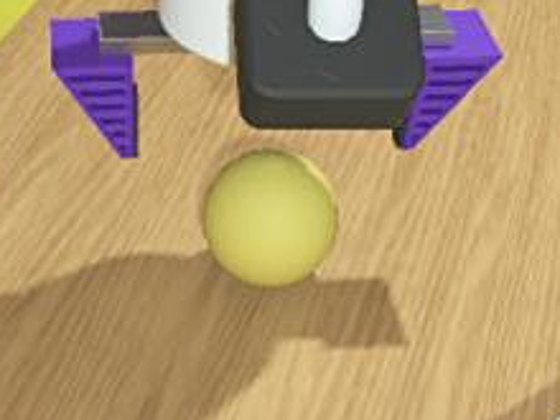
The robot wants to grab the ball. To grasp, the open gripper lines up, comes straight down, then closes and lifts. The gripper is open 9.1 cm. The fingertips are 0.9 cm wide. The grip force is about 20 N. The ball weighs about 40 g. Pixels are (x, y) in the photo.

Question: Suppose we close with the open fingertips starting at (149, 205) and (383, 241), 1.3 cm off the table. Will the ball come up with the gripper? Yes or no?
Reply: Yes
